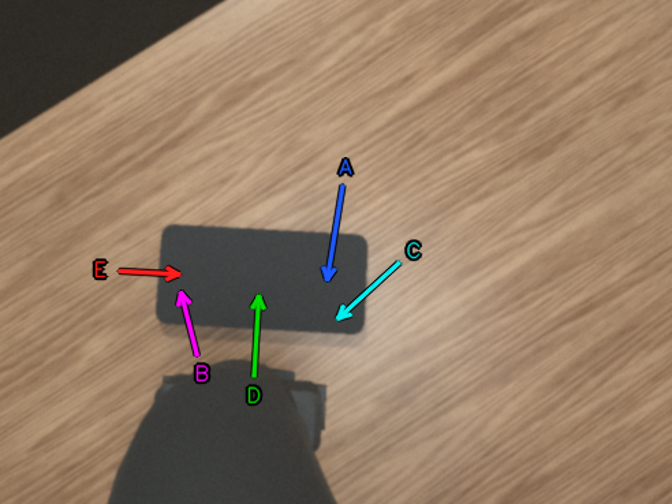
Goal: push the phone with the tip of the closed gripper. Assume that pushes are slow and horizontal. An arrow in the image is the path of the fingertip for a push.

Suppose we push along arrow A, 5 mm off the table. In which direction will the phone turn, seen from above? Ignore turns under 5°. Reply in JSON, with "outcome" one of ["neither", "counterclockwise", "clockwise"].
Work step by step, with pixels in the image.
The push goes from (342, 186) to (327, 279).
In the image, it goes mostly down.
The center of mass is at (262, 278).
The push's line passes right of the center of mass.
Pushing down, right of the center of mass, turns it clockwise.
Answer: {"outcome": "clockwise"}
